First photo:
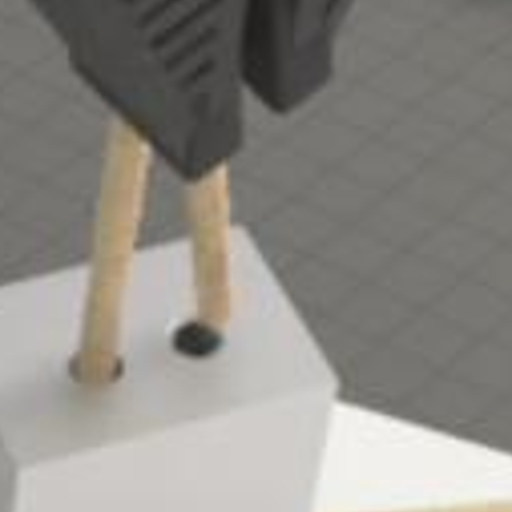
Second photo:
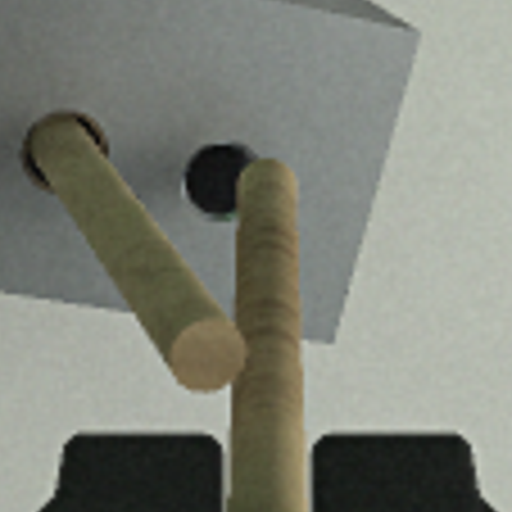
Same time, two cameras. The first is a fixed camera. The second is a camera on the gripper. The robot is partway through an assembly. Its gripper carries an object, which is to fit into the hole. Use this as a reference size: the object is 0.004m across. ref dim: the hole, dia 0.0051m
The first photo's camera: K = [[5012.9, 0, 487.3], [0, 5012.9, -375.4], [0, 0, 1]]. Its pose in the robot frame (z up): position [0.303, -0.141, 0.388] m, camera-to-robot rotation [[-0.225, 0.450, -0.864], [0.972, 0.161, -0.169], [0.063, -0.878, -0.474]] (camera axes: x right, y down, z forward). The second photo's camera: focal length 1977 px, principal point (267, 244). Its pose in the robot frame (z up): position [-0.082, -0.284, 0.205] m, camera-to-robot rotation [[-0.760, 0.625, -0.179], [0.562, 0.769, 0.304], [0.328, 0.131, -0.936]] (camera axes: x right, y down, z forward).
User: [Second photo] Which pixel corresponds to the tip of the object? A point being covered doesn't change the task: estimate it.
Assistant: (267, 185)

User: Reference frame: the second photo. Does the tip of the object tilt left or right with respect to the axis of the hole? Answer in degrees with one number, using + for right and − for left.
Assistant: +16

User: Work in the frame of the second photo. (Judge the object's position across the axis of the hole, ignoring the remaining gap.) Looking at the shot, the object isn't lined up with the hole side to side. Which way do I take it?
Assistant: Left

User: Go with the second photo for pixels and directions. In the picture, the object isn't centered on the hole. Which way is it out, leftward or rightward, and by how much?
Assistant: Rightward, 2.6 mm

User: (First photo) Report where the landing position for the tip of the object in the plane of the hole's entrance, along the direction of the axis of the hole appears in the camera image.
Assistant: (212, 325)

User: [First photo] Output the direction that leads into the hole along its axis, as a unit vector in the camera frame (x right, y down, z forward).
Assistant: [-0.15, 0.78, 0.61]

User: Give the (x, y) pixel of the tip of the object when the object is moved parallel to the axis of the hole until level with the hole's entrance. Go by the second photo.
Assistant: (257, 175)

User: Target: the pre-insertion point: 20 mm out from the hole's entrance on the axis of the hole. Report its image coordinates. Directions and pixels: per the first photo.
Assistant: (218, 201)

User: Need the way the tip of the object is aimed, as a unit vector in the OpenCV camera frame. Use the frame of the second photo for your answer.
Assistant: [0.00, -0.42, 0.91]

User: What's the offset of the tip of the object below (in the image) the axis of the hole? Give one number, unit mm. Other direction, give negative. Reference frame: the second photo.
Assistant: -0.3

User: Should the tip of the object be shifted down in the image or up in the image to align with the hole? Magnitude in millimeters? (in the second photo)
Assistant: 0.3 mm down

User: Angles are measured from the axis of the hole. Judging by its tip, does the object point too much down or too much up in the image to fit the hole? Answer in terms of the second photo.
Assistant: up

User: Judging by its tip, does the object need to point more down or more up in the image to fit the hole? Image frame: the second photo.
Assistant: down

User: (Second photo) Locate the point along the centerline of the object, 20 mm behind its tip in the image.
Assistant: (267, 315)

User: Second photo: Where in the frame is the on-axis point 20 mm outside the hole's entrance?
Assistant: (309, 276)

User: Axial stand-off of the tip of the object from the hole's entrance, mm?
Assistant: 2.4 mm

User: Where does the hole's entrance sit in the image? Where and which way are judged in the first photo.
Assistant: (195, 337)

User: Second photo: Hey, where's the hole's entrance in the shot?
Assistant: (222, 181)

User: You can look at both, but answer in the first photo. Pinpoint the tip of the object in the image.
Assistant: (215, 309)

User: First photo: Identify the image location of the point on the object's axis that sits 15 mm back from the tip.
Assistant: (209, 237)

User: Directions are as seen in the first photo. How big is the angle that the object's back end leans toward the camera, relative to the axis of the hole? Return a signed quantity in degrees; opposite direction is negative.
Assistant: +16
